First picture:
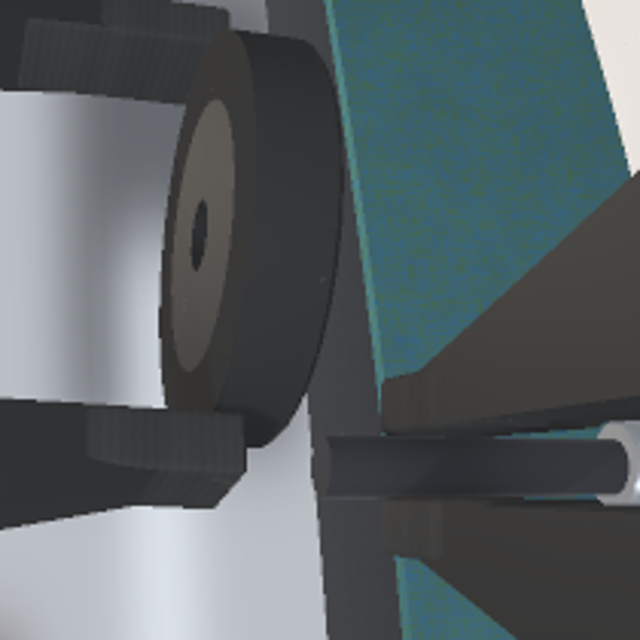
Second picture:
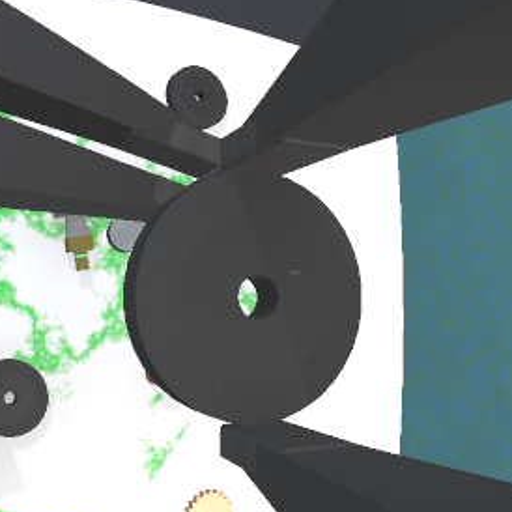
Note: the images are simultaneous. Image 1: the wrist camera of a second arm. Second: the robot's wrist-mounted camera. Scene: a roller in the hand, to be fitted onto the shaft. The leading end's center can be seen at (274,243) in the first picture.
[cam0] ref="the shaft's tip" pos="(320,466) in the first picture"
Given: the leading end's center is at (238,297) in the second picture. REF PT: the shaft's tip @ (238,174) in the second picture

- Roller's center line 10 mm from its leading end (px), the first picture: (204,235)
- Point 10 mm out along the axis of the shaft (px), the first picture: (247,465)
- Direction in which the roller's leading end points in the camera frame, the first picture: [0.98, 0.06, 0.21]
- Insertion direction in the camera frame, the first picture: [0.98, 0.01, 0.21]
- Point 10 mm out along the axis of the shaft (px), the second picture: (257,164)
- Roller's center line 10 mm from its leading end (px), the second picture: (257,297)
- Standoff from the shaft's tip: 4.5 mm
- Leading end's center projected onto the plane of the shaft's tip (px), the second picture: (229,298)
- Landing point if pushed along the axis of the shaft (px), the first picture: (305,245)
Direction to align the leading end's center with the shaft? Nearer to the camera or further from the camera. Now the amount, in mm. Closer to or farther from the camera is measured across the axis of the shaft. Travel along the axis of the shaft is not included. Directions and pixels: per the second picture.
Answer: 13.5 mm further
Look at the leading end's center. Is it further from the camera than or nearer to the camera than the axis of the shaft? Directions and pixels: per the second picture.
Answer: Nearer
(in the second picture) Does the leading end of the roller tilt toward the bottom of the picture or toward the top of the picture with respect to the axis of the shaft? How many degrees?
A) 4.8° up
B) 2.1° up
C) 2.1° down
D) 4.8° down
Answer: B
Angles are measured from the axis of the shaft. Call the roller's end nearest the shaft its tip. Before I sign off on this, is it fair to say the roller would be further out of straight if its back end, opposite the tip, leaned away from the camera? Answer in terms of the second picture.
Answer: No
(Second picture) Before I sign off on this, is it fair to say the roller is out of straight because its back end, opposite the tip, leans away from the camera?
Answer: No
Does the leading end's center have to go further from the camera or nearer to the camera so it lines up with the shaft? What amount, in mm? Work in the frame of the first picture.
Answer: 9.8 mm nearer
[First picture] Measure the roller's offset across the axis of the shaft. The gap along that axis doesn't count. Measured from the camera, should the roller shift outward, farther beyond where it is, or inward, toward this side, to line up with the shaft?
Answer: Inward
